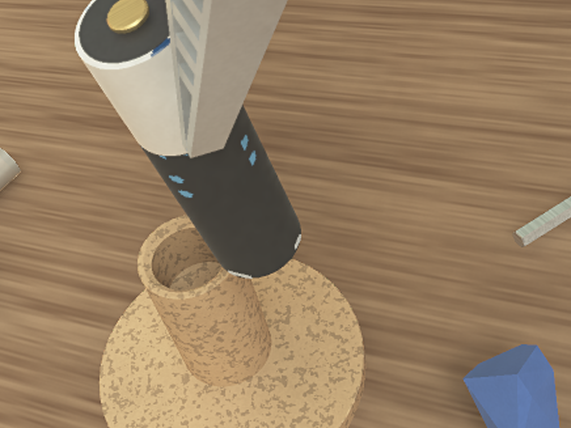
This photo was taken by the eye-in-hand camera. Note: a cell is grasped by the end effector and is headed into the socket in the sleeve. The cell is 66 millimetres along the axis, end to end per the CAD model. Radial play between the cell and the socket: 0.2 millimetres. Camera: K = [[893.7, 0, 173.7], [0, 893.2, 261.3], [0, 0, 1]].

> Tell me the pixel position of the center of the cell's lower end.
[257, 239]
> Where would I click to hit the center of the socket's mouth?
[186, 254]
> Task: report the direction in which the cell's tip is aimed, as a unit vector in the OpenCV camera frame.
[0.36, 0.47, 0.80]
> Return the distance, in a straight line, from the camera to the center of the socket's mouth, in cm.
21.6 cm
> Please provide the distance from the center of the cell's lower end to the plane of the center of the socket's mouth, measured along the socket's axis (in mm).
24.5 mm
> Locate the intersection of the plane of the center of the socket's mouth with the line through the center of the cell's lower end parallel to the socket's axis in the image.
[278, 304]
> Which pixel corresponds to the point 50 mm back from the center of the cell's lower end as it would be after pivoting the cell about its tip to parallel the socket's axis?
[197, 53]
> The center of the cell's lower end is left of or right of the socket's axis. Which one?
Right
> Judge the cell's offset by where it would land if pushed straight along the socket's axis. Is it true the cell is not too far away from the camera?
Yes
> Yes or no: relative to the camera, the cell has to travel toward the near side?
No
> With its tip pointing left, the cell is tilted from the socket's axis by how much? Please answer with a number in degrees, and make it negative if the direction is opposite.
-7
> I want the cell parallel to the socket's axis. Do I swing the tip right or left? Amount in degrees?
Left, 7 degrees
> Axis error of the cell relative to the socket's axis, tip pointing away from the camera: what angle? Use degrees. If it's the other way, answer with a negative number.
4
